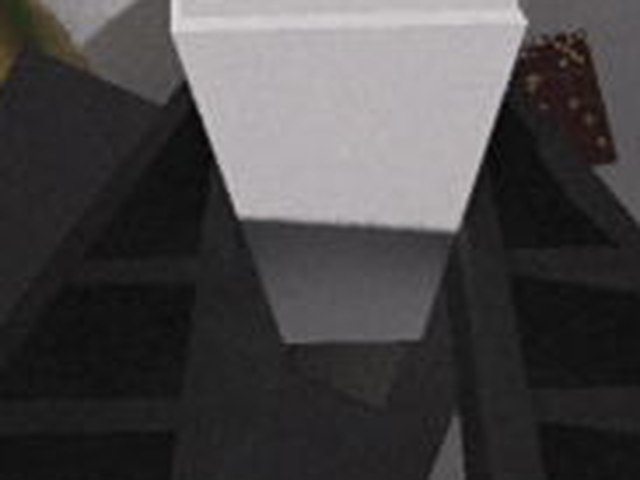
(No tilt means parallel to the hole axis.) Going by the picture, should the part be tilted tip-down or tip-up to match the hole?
tip-up

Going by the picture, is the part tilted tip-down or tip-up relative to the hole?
tip-down

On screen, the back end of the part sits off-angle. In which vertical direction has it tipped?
Up

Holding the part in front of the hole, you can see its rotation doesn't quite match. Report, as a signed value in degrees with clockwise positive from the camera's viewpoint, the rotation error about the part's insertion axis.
-26.0 degrees

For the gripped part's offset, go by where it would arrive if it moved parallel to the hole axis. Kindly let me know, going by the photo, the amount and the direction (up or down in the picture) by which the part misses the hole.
Up, 1 mm
